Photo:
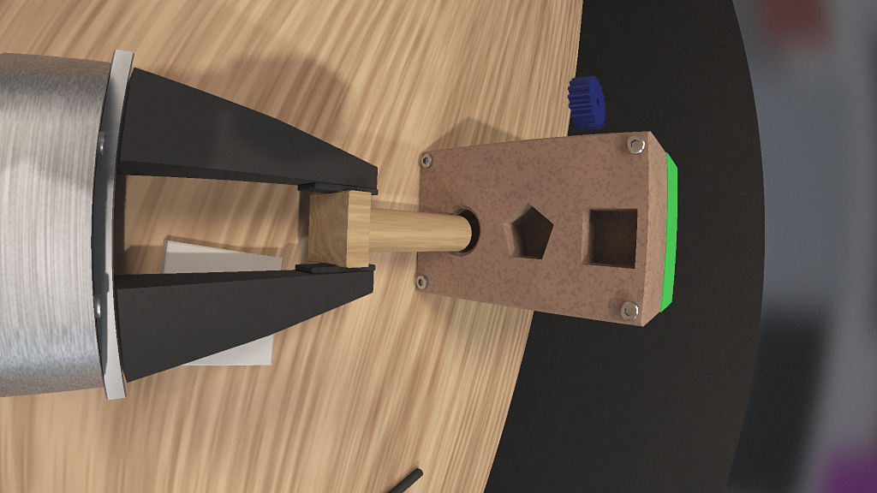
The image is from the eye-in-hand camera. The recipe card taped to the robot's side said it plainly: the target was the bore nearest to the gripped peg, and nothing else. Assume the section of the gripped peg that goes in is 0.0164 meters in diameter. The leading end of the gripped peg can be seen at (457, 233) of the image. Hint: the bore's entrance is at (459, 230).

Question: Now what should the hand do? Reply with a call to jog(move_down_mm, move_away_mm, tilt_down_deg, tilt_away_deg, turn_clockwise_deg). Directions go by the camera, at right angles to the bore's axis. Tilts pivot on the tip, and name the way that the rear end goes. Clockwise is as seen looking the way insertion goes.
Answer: jog(-1.3, -1.1, 0, 0, 0)
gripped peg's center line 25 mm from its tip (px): (420, 231)
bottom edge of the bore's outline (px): (458, 252)
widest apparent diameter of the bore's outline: 44 px
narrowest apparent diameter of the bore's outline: 35 px
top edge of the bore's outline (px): (460, 208)
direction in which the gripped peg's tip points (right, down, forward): [0.66, -0.01, 0.75]
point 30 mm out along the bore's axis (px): (414, 228)

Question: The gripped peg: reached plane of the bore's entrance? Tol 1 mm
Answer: yes
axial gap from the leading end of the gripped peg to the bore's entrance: 0 mm
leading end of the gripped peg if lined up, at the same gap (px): (459, 230)
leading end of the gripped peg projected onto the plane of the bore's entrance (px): (457, 233)
